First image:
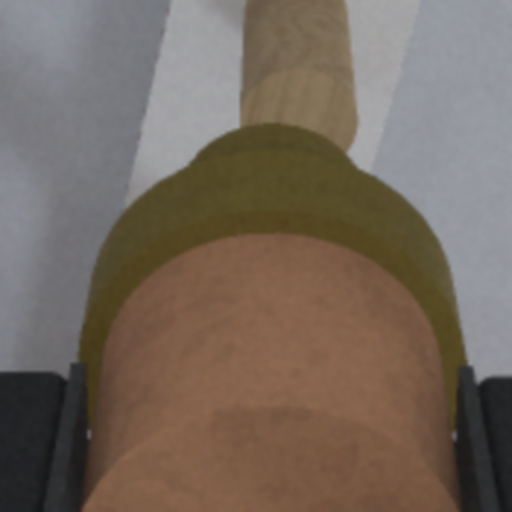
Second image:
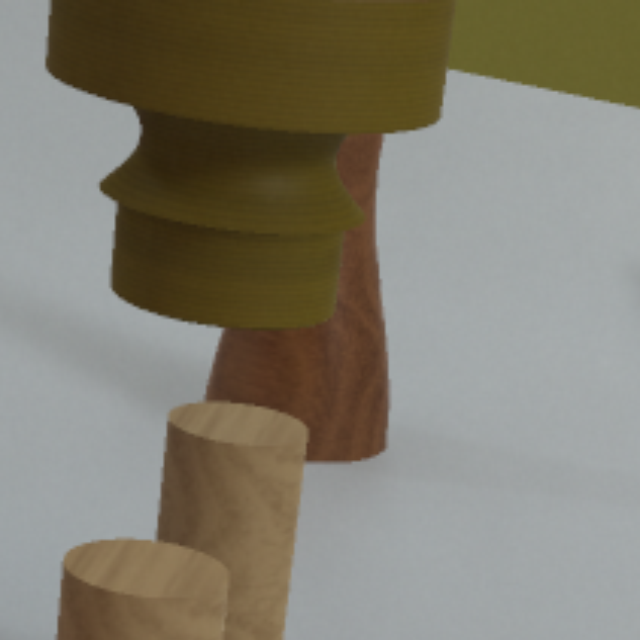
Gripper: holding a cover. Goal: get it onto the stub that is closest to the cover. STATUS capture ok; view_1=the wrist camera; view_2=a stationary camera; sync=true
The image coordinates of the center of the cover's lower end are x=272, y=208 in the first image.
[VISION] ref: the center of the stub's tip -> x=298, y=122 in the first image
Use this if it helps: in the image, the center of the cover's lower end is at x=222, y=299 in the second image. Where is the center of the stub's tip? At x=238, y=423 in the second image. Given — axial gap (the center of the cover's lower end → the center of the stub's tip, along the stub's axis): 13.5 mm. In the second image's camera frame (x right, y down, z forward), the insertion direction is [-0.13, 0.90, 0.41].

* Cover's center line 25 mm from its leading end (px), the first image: x=271, y=337
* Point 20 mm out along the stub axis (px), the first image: x=301, y=208
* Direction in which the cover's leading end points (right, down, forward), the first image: [0.03, -0.39, 0.92]
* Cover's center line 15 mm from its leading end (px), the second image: x=238, y=145
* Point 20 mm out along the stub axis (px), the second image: x=259, y=228
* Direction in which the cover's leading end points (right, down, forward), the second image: [-0.13, 0.90, 0.41]
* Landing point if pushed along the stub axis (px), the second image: x=208, y=431
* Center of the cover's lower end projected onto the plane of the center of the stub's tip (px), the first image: x=272, y=150

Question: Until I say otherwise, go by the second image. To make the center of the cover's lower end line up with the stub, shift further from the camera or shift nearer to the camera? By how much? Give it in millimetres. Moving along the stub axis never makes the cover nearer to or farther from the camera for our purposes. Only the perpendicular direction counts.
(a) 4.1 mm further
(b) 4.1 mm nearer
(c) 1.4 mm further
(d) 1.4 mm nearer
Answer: a

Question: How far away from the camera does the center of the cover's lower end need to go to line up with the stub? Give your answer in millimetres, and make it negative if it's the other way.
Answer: 4.1
